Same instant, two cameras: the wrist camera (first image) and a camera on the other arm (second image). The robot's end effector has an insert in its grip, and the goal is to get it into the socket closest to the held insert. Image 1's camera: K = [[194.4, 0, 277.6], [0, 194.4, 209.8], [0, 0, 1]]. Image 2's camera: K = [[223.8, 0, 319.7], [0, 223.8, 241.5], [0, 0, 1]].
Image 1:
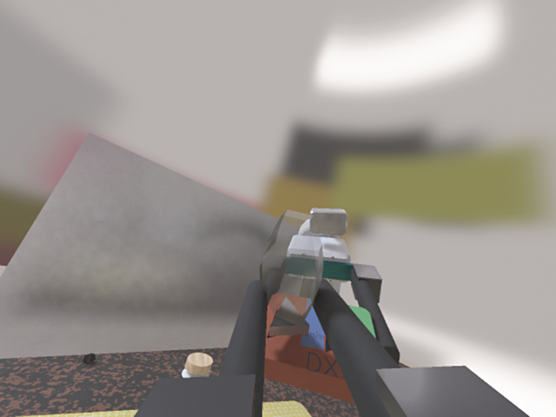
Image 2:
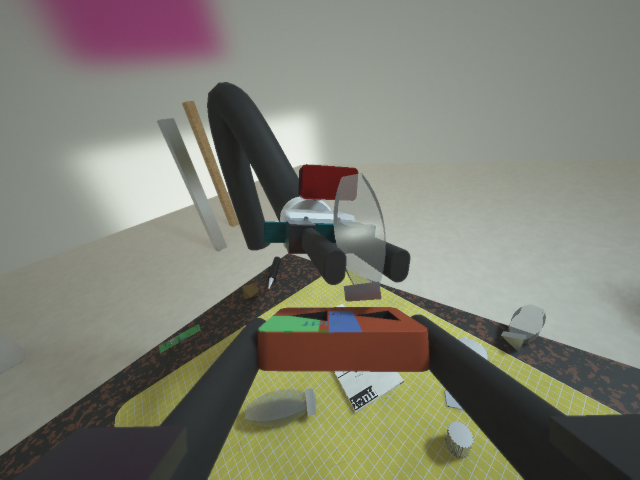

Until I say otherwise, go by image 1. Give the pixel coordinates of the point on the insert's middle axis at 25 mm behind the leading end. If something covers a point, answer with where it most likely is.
(289, 297)
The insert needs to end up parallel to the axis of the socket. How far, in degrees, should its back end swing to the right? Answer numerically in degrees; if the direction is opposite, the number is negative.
-3
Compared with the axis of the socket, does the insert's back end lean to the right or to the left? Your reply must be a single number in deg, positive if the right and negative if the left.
+3
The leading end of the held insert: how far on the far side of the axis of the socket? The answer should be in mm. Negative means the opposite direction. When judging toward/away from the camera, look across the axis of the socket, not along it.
-7.0
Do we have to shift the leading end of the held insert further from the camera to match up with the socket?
yes
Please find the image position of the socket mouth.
(282, 324)
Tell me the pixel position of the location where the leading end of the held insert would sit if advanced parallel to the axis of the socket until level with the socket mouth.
(287, 333)
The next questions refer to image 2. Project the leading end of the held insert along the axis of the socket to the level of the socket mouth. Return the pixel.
(369, 312)
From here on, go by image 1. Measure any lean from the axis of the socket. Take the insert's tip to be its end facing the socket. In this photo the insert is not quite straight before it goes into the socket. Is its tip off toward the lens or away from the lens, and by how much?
Away from the lens, 9°
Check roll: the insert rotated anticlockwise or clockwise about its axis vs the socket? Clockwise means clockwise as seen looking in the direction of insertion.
clockwise
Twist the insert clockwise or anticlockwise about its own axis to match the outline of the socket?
anticlockwise
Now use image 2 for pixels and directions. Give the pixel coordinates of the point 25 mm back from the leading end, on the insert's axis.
(363, 257)
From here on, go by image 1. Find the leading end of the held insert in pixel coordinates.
(287, 324)
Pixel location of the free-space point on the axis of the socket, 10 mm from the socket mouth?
(282, 312)
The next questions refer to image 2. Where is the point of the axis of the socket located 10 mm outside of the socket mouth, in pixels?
(379, 296)
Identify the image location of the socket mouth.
(380, 315)
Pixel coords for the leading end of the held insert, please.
(369, 299)
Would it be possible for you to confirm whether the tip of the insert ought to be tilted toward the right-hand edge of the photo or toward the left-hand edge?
It ought to be tilted toward the left-hand edge.
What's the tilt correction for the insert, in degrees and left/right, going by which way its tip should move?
6° left
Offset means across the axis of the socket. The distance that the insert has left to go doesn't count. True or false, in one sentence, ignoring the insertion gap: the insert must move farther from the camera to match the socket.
False, it must not move farther from the camera.
